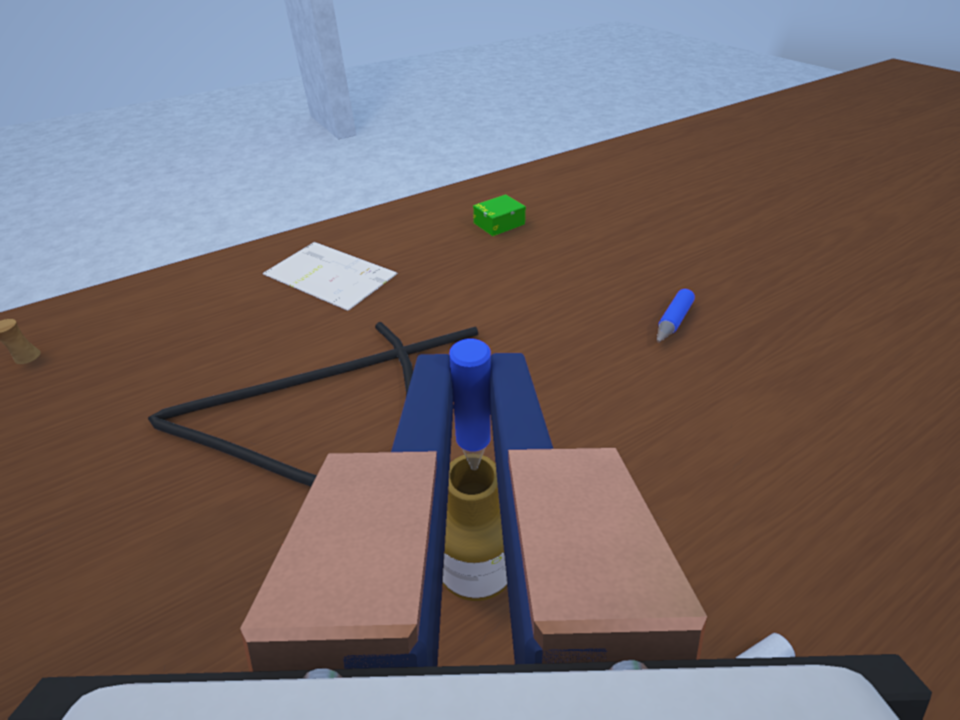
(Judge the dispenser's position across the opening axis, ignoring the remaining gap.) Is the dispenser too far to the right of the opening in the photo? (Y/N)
Y

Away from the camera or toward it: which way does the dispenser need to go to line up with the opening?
toward

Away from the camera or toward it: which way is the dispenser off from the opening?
away
